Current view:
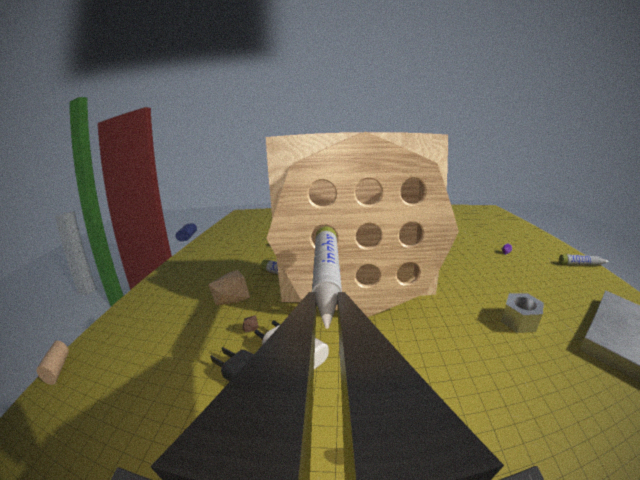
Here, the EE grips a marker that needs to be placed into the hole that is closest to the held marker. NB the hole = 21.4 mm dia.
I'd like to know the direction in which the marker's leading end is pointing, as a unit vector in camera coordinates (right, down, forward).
[0.01, -0.38, 0.92]
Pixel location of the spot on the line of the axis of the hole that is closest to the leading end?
(324, 243)
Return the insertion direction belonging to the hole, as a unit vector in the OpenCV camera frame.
[0.02, -0.34, 0.94]
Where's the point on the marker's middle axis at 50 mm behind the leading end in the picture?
(326, 266)
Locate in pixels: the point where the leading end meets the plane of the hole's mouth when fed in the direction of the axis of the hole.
(325, 230)
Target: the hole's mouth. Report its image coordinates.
(324, 238)
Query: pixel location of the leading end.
(326, 235)
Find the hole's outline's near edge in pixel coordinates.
(324, 225)
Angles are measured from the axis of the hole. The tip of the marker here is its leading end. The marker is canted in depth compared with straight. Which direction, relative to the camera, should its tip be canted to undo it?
Away from the camera
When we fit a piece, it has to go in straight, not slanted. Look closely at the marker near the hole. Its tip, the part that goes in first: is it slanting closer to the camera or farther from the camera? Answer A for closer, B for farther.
A
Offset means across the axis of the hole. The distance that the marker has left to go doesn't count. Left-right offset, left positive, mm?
-1.5 mm
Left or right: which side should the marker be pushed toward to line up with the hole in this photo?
left
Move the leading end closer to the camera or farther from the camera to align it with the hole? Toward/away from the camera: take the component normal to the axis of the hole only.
farther
